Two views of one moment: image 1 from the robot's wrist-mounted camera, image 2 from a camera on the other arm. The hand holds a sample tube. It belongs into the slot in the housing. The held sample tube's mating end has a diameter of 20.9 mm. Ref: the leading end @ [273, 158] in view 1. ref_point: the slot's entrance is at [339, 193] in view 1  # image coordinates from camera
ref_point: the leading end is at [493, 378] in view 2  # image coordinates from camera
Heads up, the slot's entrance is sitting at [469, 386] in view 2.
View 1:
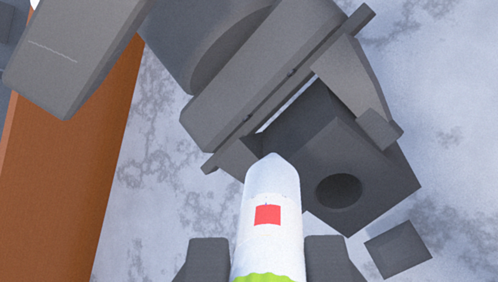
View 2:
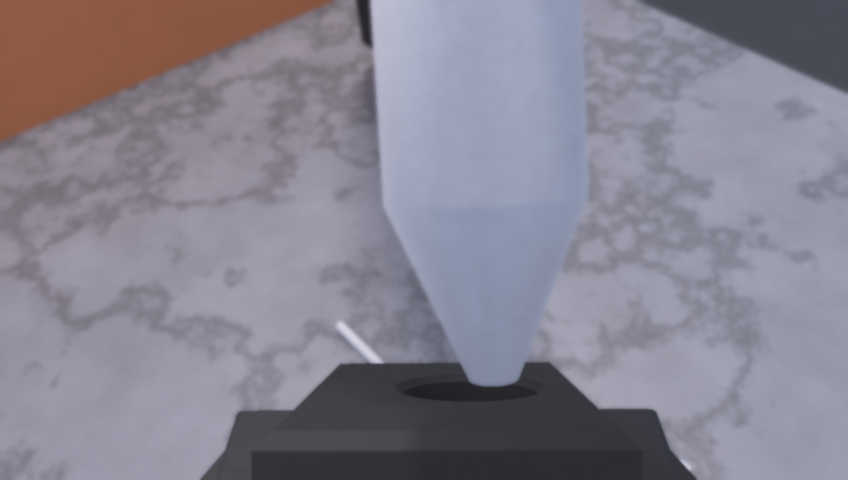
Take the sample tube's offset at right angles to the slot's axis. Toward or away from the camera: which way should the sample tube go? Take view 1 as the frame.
Away from the camera
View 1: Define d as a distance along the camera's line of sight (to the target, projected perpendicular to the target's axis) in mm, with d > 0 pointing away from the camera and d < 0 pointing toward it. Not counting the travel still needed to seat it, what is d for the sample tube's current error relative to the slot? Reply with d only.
-33.5
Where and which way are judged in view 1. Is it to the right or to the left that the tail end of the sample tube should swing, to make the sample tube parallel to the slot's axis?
right
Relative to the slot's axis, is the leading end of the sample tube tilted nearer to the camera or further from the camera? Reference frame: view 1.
further
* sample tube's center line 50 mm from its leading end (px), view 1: [269, 235]
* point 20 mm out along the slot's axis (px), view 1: [347, 223]
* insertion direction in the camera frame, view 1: [0.01, -0.54, 0.84]
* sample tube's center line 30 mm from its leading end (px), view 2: [479, 89]
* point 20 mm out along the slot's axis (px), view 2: [467, 267]
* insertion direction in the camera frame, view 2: [0.01, 1.00, -0.04]
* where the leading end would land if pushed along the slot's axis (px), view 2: [494, 461]
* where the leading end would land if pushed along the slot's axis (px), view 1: [272, 146]
